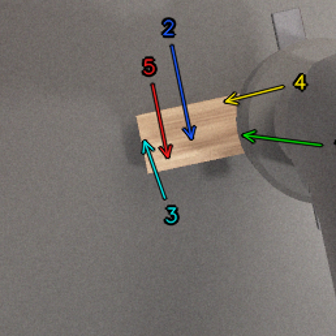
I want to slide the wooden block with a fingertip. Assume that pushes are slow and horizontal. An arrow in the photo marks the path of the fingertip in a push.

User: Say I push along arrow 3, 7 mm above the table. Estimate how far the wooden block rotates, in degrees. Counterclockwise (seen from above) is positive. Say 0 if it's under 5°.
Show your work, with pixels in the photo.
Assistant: The push goes from [164, 198] to [144, 141].
In the photo, it goes mostly up.
The center of mass is at [201, 131].
The push's line passes left of the center of mass.
Pushing up, left of the center of mass, turns it clockwise.
Answer: -30
